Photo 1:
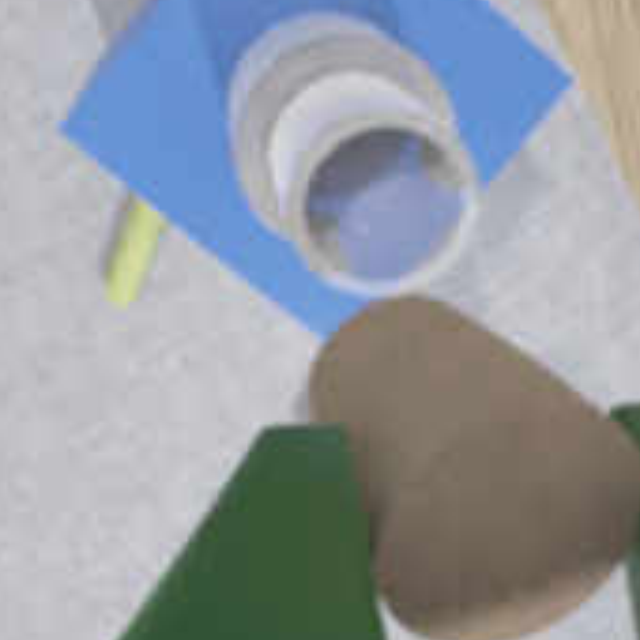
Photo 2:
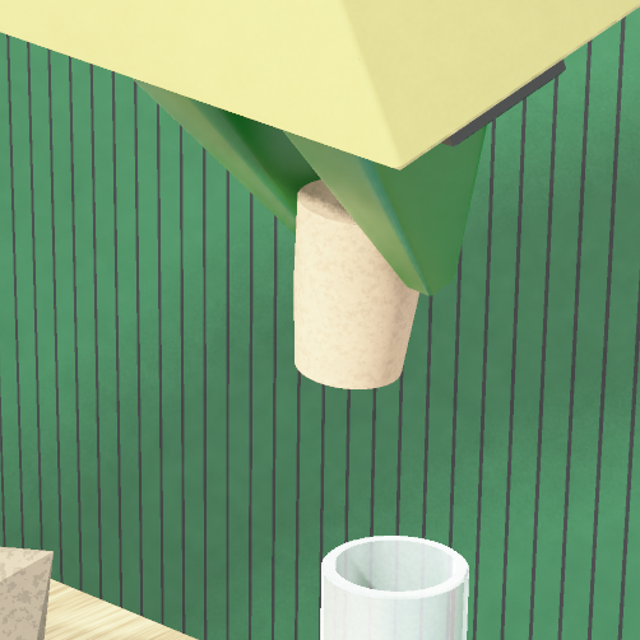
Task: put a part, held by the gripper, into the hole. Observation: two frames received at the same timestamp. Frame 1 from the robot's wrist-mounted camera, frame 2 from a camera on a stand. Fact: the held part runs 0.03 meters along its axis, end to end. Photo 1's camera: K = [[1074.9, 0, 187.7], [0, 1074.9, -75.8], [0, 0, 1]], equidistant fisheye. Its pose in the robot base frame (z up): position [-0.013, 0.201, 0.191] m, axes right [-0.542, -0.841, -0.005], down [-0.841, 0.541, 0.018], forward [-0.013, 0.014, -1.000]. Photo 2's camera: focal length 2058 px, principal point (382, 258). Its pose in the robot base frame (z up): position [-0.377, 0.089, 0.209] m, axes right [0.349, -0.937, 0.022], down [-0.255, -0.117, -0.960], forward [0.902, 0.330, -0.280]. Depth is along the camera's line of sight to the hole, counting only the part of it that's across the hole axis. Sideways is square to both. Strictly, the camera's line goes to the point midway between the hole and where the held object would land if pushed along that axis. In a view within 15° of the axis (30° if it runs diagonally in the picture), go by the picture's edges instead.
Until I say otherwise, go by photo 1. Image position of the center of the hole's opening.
(384, 205)

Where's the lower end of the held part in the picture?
(397, 378)

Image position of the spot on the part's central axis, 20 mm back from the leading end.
(469, 472)

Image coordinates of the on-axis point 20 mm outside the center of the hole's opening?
(414, 252)

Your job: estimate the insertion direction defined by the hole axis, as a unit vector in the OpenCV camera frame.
[0.01, -0.02, 1.00]

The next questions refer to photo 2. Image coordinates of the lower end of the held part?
(348, 365)

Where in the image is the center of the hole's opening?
(395, 565)

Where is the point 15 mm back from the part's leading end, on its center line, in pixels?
(356, 285)

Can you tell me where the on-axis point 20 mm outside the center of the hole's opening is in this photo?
(397, 460)

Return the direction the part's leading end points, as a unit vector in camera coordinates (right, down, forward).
[-0.10, 0.92, 0.38]

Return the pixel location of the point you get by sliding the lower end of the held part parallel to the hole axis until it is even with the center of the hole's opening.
(344, 565)

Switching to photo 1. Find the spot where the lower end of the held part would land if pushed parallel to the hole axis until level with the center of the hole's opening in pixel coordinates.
(347, 260)

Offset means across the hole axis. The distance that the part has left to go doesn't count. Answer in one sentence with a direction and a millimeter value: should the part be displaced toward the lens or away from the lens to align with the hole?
It should be displaced 4 mm toward the lens.

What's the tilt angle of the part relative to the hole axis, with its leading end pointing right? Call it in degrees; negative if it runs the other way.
-7

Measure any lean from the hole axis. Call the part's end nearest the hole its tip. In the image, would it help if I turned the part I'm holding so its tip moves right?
Yes

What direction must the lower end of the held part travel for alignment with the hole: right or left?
Right

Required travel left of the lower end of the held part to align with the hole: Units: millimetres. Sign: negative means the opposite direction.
-8

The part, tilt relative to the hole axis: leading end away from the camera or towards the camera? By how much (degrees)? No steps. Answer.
4° towards

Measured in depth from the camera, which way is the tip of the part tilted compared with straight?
Toward the camera

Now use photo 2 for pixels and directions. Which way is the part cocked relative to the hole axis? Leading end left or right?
Left

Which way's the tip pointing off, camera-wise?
Away from the camera.
